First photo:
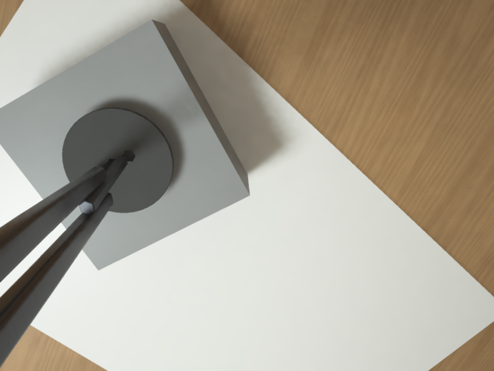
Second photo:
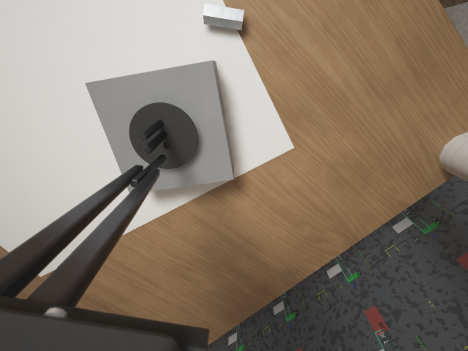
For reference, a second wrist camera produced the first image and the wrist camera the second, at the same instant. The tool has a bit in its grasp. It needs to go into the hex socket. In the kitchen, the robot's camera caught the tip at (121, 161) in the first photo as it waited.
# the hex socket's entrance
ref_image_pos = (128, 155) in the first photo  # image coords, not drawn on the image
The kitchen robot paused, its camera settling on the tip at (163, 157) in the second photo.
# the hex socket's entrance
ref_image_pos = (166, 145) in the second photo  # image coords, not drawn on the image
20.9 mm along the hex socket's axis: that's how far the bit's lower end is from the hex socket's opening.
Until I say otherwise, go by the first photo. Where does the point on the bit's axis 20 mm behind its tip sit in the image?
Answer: (109, 177)

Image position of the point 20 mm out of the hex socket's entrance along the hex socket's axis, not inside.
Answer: (118, 166)

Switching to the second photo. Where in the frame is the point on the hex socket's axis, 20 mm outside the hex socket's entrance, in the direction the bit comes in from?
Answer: (159, 153)

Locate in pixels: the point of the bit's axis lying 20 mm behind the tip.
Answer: (153, 166)

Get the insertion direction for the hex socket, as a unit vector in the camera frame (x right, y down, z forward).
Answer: [0.00, -0.41, 0.91]

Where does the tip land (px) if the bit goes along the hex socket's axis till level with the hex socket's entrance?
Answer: (169, 149)

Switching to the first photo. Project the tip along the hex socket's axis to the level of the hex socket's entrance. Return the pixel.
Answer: (132, 150)

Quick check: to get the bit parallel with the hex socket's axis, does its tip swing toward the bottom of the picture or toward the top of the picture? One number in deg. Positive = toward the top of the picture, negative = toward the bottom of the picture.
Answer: -4.6

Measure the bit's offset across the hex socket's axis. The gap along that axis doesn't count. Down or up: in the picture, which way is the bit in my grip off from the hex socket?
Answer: up

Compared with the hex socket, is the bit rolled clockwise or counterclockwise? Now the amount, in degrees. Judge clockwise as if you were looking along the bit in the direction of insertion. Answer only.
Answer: 21.8° clockwise

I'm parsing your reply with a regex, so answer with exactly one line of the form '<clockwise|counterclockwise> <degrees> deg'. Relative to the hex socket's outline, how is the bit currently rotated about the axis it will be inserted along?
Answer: clockwise 21.8 deg

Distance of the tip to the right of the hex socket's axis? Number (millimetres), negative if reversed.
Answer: 2.2

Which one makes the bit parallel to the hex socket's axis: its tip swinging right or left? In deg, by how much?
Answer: 0.0°
